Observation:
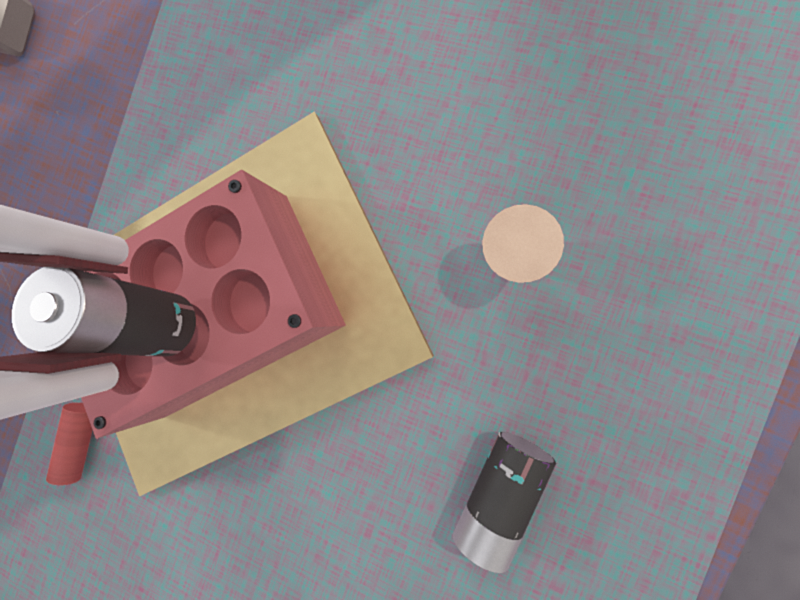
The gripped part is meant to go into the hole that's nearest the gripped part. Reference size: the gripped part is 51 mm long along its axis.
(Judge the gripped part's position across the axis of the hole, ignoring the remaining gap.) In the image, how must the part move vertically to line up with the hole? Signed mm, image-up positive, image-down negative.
-3.9 mm

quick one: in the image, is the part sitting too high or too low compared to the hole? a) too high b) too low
a

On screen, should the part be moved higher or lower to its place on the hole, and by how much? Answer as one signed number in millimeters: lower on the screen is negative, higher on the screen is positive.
-3.9 mm

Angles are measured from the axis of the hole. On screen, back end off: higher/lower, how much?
Higher, 7°

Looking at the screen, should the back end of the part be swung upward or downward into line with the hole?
downward
